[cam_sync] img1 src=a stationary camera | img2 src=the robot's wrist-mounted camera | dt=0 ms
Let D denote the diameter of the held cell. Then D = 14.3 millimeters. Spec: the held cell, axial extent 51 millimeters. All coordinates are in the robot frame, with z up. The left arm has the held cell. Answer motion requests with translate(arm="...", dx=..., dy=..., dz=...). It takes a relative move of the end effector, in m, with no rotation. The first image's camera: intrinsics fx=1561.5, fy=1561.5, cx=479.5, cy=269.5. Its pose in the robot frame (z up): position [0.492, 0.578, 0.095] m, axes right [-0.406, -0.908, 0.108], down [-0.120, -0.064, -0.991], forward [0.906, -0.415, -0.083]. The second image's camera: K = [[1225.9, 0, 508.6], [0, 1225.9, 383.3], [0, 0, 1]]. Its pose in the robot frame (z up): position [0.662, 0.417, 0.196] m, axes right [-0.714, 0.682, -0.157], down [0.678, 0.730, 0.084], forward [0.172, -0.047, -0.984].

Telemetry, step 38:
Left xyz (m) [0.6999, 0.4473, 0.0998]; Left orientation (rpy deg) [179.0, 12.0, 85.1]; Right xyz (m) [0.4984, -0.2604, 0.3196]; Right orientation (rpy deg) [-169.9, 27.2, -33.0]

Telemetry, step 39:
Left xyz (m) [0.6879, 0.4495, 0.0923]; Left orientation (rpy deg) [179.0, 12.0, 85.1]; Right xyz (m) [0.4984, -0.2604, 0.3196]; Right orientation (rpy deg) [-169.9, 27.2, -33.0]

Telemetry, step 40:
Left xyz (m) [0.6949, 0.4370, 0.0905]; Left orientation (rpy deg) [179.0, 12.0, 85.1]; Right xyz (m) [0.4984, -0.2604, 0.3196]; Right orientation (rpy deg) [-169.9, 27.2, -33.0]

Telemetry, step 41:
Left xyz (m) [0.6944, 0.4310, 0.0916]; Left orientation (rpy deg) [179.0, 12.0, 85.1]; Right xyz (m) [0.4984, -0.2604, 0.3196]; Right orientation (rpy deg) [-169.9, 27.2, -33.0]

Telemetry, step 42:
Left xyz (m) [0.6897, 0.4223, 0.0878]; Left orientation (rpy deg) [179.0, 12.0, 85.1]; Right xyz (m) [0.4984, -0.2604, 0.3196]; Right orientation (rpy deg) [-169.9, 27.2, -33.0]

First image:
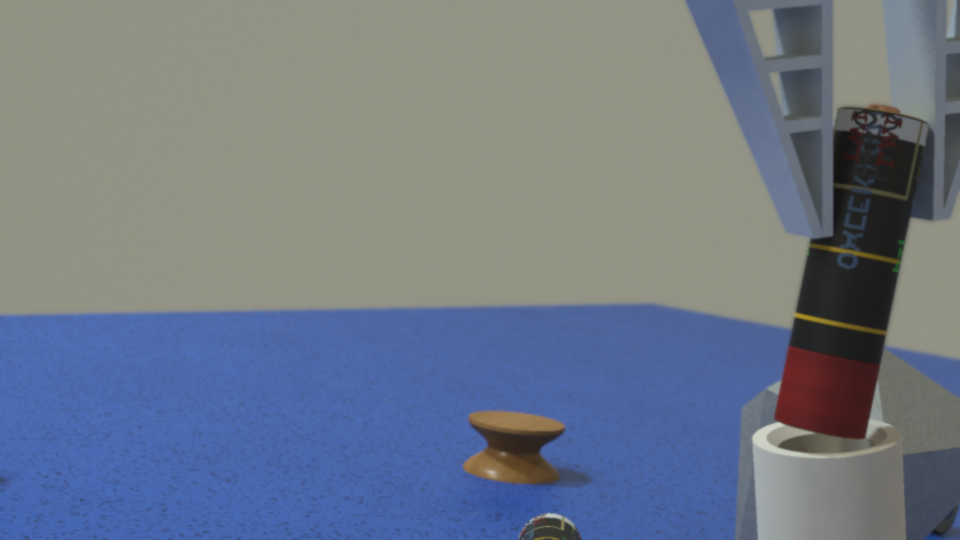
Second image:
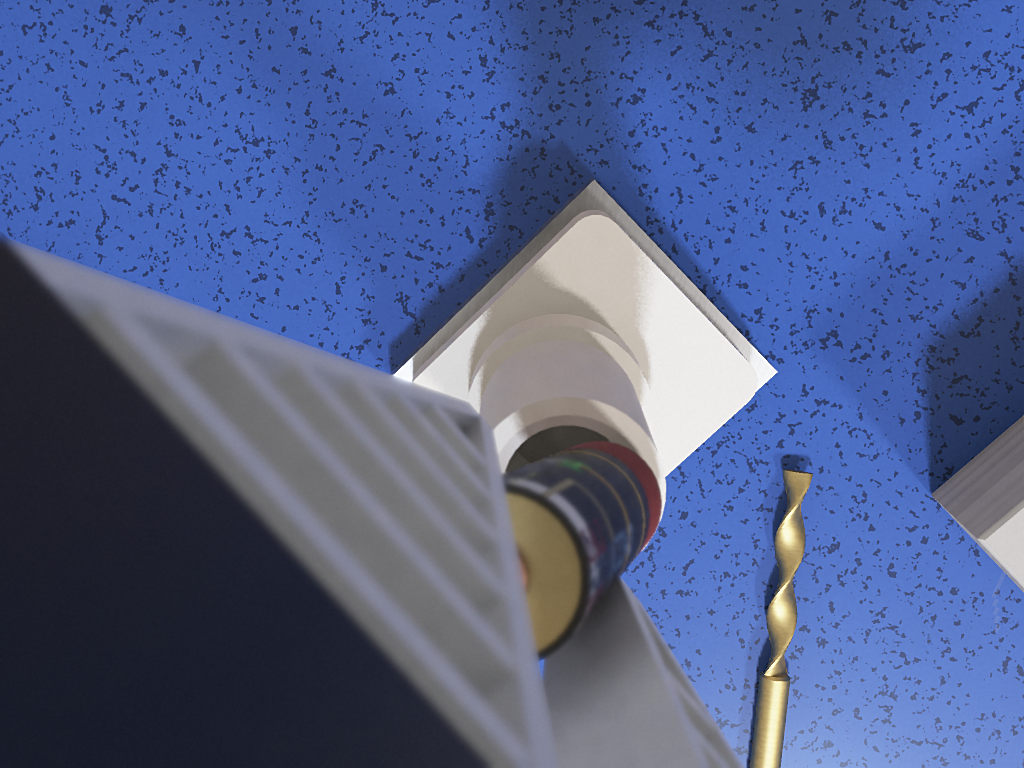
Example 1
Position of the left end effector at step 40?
[0.6949, 0.4370, 0.0905]
